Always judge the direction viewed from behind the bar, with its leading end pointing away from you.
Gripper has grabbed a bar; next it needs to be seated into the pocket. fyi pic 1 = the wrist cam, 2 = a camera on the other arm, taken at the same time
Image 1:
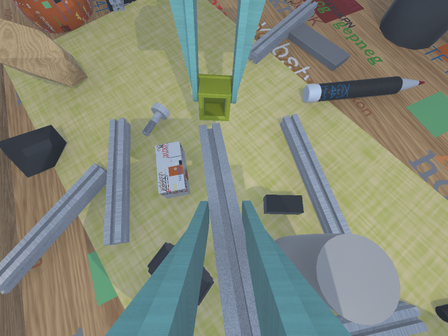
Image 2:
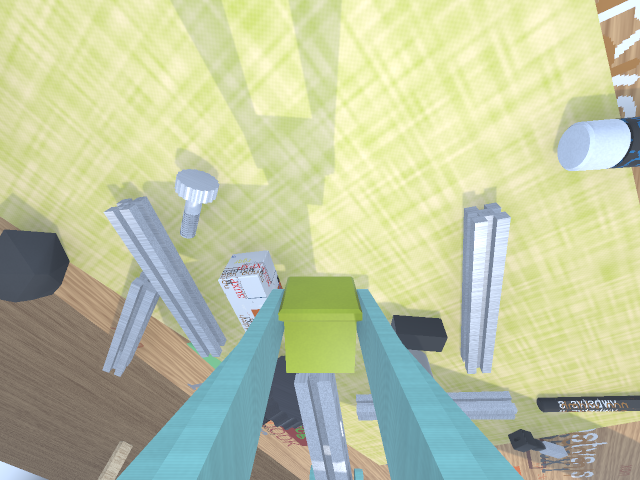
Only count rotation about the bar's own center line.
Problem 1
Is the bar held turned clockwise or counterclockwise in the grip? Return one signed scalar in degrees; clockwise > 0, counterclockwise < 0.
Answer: 0
